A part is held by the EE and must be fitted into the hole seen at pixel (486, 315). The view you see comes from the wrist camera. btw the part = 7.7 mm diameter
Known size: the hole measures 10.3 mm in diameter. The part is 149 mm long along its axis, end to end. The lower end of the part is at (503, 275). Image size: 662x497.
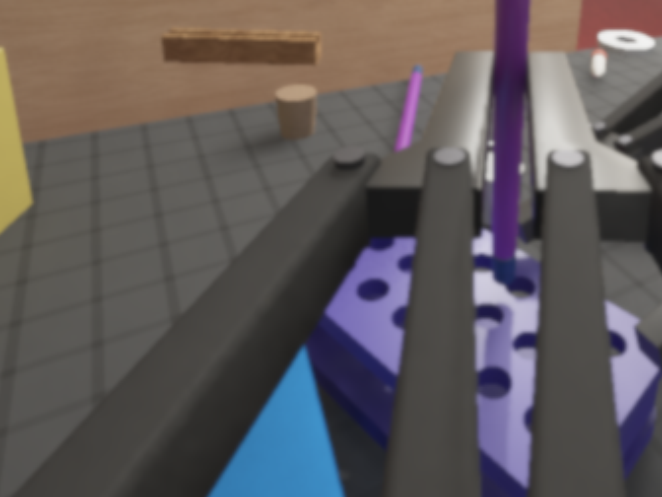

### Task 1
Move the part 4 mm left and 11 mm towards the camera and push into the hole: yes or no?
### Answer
No. Tilt the part's tail end 19.6 degrees away from the camera, pivoting on its leading end. Then make that move, and guide it straight in.
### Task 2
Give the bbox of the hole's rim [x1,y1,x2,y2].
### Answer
[469, 302, 504, 328]
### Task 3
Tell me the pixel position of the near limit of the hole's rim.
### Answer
(485, 328)
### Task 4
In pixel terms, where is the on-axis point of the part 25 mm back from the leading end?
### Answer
(504, 227)
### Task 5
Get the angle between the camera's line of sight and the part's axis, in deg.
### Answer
30.7
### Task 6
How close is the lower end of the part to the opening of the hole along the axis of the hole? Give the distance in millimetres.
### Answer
5 mm
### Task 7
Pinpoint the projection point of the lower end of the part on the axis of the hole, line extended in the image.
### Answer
(488, 300)
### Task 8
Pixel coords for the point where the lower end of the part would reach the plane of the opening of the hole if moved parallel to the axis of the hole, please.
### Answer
(502, 290)
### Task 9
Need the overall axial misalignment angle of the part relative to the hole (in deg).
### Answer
19.7
